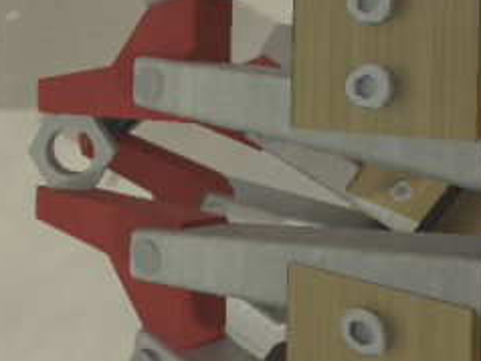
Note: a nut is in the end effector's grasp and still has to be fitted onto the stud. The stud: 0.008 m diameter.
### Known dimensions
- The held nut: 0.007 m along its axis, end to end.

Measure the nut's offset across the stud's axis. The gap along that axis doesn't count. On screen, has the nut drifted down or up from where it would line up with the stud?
Down

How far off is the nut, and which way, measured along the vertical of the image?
3.9 mm toward the bottom

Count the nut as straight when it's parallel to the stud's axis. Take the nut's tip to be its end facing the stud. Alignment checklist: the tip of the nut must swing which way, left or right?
right

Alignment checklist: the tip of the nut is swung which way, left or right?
left

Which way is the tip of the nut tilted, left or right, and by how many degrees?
Left, 6 degrees

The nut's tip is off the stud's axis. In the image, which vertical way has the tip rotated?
Down

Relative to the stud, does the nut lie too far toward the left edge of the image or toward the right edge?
It lies too far toward the left edge.

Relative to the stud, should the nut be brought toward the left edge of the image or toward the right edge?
It should be brought toward the right edge.
